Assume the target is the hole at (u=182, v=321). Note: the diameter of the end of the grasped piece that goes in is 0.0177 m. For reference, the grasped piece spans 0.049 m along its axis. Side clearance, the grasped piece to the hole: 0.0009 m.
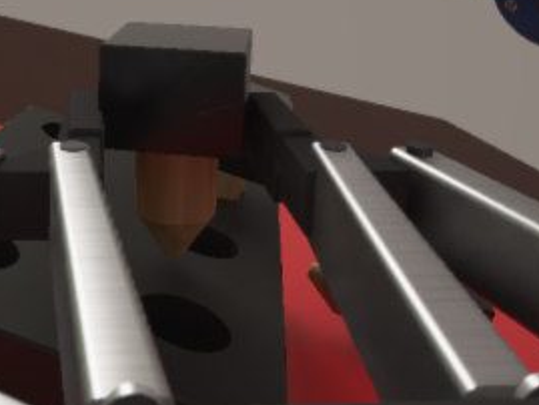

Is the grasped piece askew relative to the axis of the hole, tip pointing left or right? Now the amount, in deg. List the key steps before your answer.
Tip at (173, 253)
30 mm back along its center line: (178, 122)
If it were straight, that would be at (216, 128)
The difference has a component of 37.7 px left
At about 4.72 px/mm, that's 37.7 / 4.72 = 8.0 mm
Its rear end leans asin(8.0 / 30) = 15° that way, so its tip points right
So: right, 15°
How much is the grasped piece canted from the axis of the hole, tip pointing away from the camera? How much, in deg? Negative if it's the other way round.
+4
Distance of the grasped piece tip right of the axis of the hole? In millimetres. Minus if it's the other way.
-6.4
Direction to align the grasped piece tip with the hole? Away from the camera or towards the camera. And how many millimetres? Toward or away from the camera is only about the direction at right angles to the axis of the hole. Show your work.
Tip at (173, 253), hole at (182, 321)
Gap along the axis ≈ 1.8 mm
Pushed straight in, it lands at (170, 261)
Its miss has a component of 51.7 px away from the camera
Scale that way ≈ 2.12 px/mm
Offset = 51.7 / 2.12 = 24.4 mm
So: towards, 24.4 mm
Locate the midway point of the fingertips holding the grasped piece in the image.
(172, 123)
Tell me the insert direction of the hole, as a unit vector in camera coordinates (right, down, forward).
[-0.30, 0.93, 0.19]
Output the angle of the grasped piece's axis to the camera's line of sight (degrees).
65°
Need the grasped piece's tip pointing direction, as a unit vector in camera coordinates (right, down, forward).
[-0.03, 0.98, 0.21]
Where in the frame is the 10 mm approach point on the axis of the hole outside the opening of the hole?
(199, 274)
